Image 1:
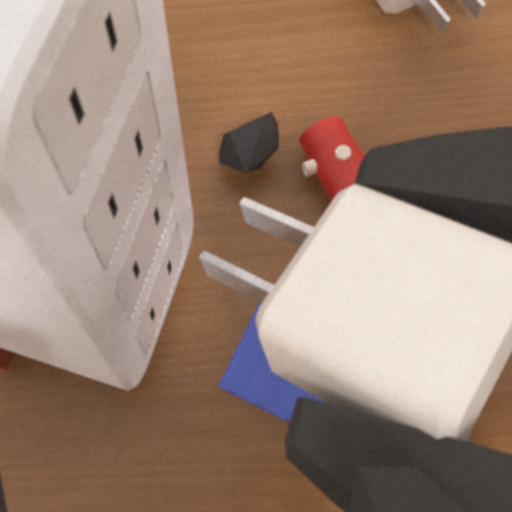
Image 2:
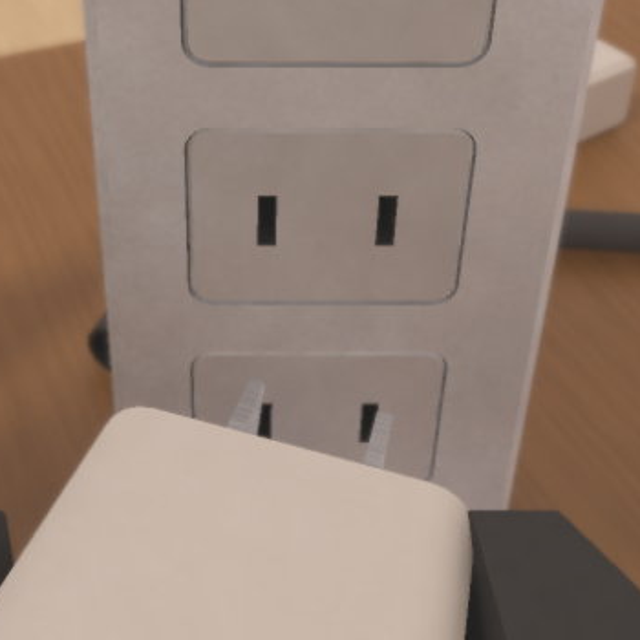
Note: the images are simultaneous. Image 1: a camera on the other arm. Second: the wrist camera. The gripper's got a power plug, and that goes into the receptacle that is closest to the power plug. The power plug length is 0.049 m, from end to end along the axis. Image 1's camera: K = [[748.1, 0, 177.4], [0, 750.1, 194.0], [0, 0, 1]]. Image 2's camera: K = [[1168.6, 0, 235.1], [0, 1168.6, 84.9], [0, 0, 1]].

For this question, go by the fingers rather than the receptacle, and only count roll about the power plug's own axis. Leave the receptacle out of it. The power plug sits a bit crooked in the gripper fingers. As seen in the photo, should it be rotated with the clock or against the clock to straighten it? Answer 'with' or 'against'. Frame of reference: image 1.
against
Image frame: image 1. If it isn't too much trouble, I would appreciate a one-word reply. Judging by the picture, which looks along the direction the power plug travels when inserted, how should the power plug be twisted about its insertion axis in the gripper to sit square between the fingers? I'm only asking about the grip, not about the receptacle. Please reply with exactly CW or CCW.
CCW
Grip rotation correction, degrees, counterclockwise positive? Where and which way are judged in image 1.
+7°
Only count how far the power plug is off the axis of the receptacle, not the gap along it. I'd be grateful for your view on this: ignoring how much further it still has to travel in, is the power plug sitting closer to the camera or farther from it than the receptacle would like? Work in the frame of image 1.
farther
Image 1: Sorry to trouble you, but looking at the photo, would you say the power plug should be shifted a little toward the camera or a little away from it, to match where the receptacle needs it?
toward
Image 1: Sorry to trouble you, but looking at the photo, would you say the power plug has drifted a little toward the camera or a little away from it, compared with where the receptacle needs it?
away
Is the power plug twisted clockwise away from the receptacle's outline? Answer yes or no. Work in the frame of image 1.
Yes
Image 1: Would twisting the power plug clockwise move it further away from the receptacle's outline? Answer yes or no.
Yes
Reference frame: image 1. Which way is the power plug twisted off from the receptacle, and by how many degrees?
Clockwise, 5°
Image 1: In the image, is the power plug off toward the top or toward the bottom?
Bottom
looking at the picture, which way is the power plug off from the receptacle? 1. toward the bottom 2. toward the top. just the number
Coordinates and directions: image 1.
1
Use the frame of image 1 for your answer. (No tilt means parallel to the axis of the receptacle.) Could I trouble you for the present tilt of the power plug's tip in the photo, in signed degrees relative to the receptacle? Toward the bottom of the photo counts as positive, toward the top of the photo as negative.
-8°
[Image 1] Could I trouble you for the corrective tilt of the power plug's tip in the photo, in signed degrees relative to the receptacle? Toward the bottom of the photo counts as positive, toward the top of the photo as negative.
+8°
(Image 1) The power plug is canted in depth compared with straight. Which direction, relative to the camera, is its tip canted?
Away from the camera
